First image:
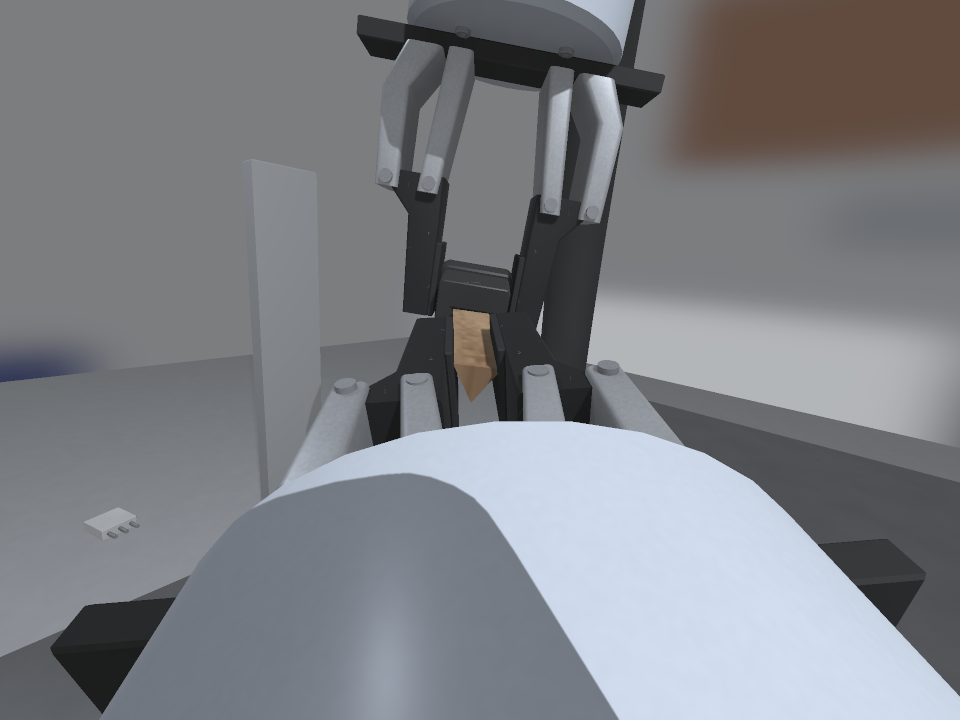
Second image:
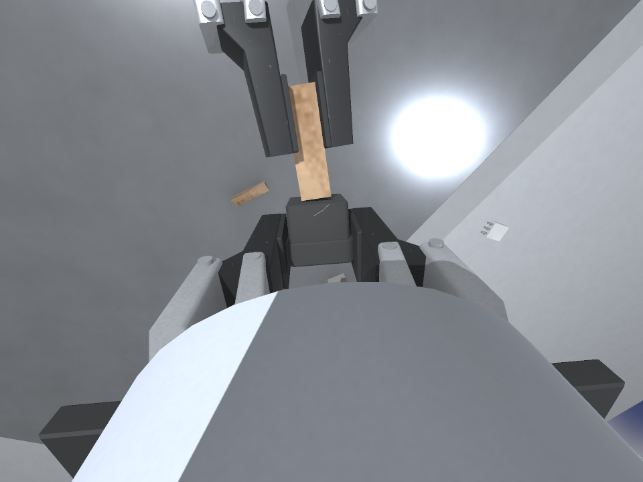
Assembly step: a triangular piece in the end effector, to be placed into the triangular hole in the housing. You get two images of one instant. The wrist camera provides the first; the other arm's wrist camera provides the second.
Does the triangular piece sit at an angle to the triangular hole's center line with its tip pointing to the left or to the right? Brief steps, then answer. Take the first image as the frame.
Tip at [469, 321]
30 mm back along its center line: [472, 355]
If it were straight, that would be at [464, 356]
The difference has a component of 8.1 px to the right
At about 3.28 px/mm, that's 8.1 / 3.28 = 2.5 mm
Its rear end leans asin(2.5 / 30) = 5° that way, so its tip points to the left
Answer: left
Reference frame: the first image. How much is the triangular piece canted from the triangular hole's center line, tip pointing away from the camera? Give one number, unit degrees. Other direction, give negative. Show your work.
Tip at [469, 321]
30 mm back along its center line: [472, 355]
If it were straight, that would be at [464, 356]
The difference has a component of 1.7 px nearer to the camera
At about 2.96 px/mm, that's 1.7 / 2.96 = 0.6 mm
Its rear end leans asin(0.6 / 30) = 1° that way, so its tip points further from the camera
Answer: 1
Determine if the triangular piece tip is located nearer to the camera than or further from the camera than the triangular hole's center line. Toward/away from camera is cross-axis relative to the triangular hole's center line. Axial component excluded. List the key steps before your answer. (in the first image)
The first image: tip at [469, 321], triangular hole at [469, 322]
The second image: tip at [316, 197], triangular hole at [316, 199]
Let g be the gap along the axis, d the offset away from the first image's camera, and s the offset to the right in the first image
s ≈ -0.1 mm
In the first image it looks -0.4 mm out along the axis: 0.36 g + 0.93 d = -0.4
In the second image it looks 0.8 mm out along the axis: 0.99 g + 0.14 d = 0.8
Solving: g = 0.9 mm, d = -0.8 mm
Answer: nearer
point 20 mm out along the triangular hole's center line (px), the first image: [466, 344]
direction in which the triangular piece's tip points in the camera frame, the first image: [-0.06, -0.43, 0.90]
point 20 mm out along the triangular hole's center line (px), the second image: [312, 153]
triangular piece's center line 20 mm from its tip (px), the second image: [309, 151]
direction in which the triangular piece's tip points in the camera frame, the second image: [0.15, 0.94, 0.30]
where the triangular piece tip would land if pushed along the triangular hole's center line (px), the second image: [316, 199]
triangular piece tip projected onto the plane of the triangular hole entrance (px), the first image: [469, 320]
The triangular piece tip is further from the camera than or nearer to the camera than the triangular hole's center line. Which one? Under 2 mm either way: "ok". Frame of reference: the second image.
ok
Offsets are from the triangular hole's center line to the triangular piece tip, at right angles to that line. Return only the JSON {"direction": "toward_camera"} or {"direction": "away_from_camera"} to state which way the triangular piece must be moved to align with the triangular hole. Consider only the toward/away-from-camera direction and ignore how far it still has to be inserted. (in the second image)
{"direction": "away_from_camera"}
